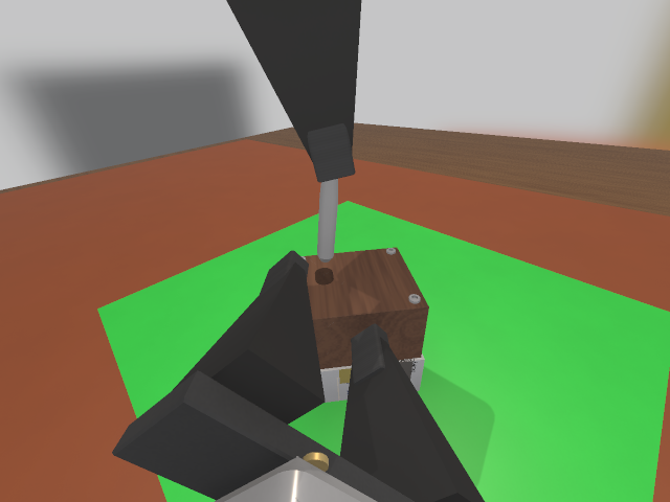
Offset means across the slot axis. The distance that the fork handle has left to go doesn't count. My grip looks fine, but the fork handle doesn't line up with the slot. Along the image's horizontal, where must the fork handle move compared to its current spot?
To the left of it.
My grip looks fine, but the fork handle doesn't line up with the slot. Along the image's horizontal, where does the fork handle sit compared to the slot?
To the right of it.
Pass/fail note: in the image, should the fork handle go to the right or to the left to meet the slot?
To the left
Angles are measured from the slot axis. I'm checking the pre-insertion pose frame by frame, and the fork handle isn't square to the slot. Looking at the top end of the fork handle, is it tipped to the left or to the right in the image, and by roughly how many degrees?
To the right, about 7.0°
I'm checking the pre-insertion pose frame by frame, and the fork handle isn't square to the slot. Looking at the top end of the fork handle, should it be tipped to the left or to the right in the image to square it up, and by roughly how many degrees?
To the left, about 7.0°
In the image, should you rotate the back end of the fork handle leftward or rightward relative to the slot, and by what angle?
Leftward, 7.0°
